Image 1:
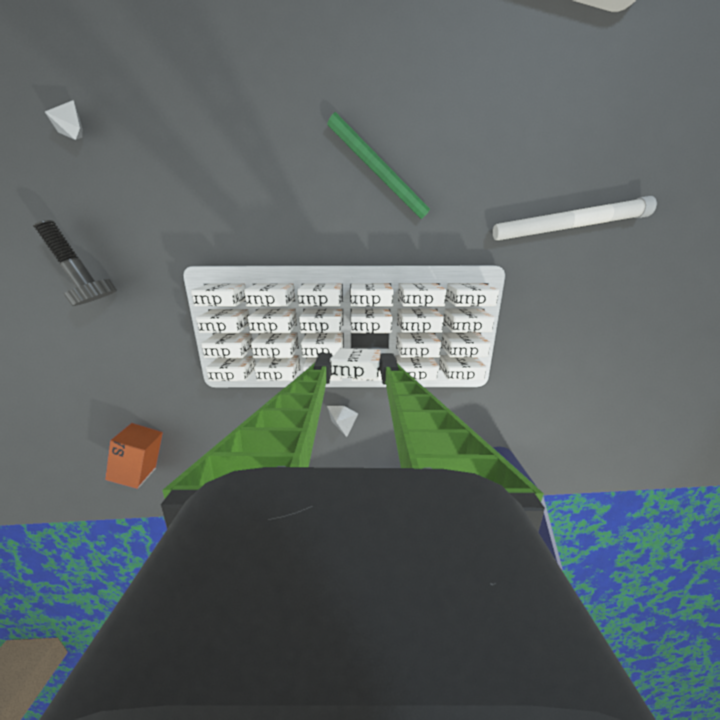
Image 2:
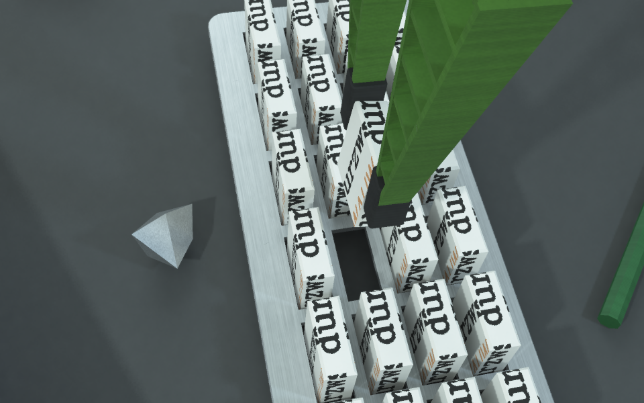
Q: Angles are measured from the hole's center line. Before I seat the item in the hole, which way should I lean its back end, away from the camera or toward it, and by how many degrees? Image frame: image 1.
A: Away from the camera, by 8 degrees.
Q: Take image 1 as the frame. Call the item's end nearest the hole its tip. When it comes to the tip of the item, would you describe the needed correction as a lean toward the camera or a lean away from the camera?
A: Toward
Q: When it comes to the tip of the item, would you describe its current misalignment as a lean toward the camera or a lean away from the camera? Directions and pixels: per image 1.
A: Away
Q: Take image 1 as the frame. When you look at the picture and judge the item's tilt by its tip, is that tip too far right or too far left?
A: The tip is too far right.
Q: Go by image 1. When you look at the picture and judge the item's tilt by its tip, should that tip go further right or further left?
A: The tip should go further left.
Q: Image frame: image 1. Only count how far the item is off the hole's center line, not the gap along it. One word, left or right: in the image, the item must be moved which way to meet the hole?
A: right
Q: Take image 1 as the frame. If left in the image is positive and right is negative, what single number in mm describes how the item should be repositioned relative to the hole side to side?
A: -8.2 mm
